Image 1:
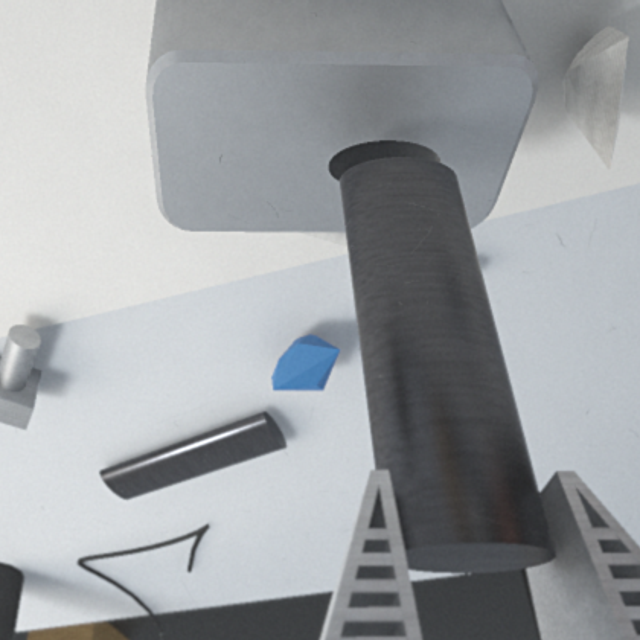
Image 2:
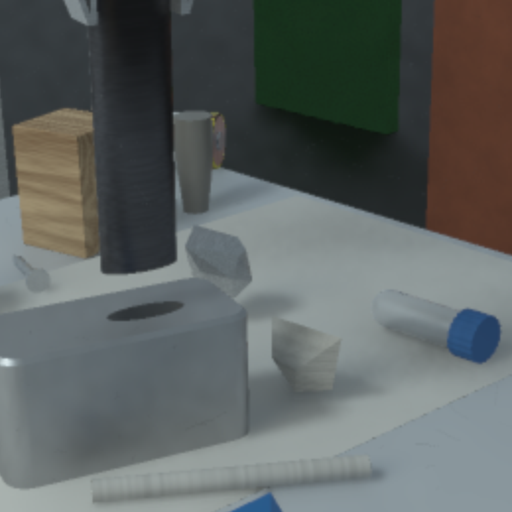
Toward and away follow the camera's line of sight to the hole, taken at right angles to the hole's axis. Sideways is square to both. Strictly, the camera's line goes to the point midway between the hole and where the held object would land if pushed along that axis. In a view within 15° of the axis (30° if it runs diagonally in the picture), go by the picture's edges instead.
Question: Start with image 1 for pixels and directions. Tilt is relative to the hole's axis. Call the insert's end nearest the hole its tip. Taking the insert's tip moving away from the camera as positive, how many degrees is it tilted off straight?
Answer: -2.6°
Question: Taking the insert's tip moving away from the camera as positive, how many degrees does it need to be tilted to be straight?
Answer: 2.6°
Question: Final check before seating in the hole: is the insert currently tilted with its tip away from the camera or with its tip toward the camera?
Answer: It is tilted with its tip 2.6° toward the camera.
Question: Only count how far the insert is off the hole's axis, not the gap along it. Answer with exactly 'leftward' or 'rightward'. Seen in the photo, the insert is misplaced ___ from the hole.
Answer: rightward
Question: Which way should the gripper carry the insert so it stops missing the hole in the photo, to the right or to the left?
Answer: It should carry it to the left.
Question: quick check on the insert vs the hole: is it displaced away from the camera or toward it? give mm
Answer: toward the camera, 4 mm
